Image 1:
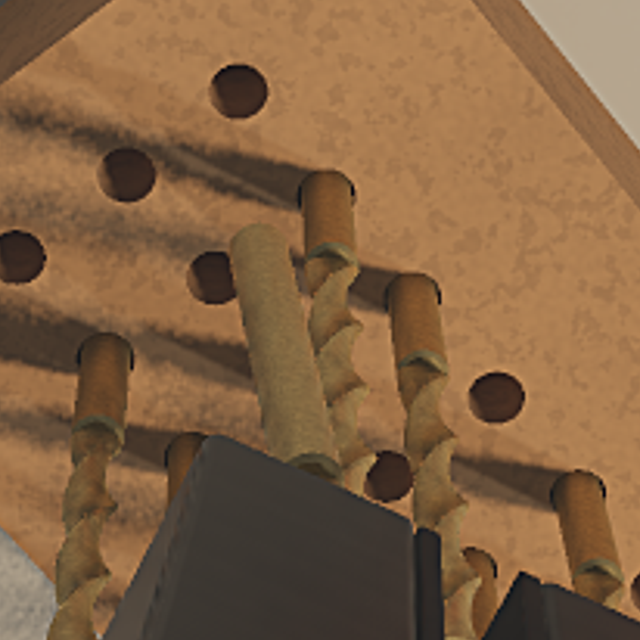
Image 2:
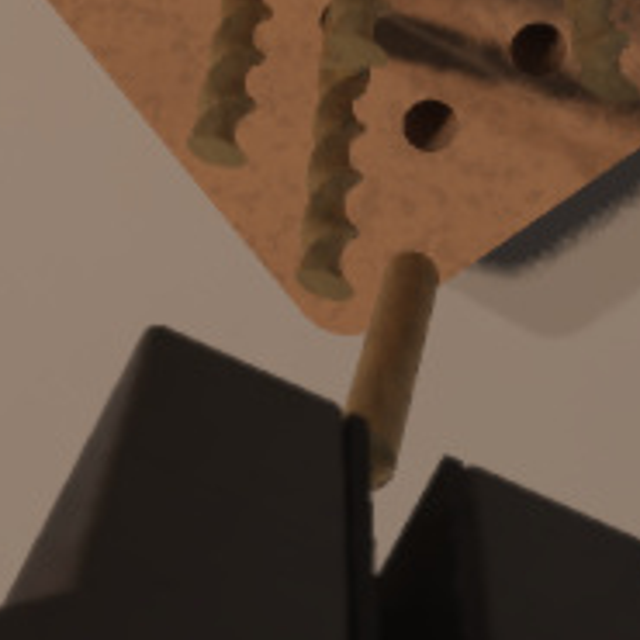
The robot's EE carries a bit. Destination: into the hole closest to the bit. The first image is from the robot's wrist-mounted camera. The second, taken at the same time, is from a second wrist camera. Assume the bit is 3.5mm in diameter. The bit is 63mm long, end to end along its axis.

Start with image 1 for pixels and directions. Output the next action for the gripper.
Tilt the bit's tail end 5° to the left and 2° nearer to the camera, pivoting on its leading end. Shift the bit 1.2 mm to the left. Then slide it straight in.
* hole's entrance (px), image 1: (238,91)
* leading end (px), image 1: (257,247)
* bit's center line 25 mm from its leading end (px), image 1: (303,454)
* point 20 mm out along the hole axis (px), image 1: (238,201)
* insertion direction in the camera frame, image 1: [-0.04, -0.28, 0.96]
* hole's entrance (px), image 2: (430,125)
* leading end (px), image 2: (412,275)
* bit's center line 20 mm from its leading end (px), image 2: (378,402)
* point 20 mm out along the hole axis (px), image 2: (430,230)
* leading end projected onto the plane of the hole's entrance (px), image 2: (414,126)
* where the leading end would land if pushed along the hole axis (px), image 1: (255,90)

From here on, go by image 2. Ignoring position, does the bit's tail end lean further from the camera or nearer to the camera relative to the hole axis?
nearer

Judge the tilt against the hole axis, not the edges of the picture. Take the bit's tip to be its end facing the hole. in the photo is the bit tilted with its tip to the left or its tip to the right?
right

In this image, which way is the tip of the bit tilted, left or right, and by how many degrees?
Right, 5 degrees
